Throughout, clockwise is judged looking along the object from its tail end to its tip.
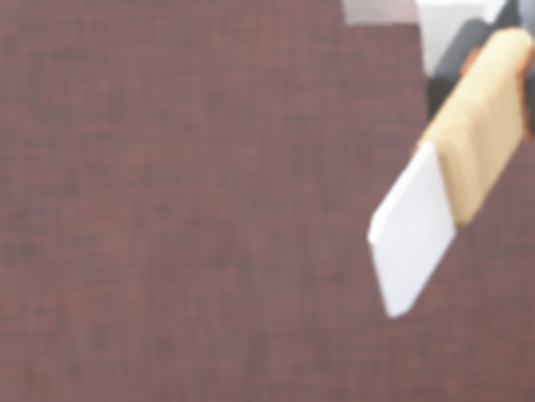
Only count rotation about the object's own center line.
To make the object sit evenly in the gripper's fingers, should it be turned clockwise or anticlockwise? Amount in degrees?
anticlockwise, 5°

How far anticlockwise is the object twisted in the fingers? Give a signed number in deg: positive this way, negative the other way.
-5
